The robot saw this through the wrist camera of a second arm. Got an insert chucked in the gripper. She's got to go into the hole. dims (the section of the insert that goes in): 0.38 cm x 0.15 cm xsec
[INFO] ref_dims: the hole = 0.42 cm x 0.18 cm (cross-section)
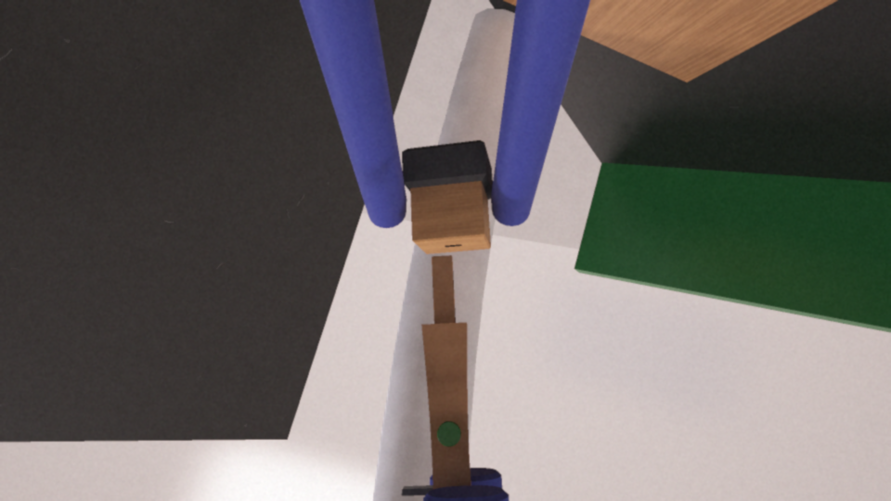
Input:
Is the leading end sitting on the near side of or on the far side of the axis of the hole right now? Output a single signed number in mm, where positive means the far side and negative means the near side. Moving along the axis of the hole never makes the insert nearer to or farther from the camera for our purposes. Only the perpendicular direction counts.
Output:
-34

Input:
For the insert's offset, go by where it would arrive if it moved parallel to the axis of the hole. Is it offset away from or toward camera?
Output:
Toward

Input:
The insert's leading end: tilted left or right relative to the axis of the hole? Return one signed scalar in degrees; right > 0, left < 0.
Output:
0

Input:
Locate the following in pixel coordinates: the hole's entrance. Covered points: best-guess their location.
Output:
[453, 245]

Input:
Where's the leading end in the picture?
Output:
[441, 256]

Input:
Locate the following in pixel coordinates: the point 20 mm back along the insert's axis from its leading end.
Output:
[447, 366]

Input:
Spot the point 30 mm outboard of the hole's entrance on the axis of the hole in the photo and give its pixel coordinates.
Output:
[459, 368]

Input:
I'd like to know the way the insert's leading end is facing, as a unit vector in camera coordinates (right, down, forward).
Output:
[-0.04, -0.97, 0.23]

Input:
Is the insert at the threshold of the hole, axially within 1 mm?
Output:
No

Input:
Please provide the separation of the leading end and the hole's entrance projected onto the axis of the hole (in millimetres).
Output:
10 mm

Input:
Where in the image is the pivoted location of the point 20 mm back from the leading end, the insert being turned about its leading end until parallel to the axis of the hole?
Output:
[447, 366]

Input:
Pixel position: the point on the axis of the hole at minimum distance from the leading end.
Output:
[455, 284]

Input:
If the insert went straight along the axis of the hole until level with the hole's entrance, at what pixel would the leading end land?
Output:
[439, 206]
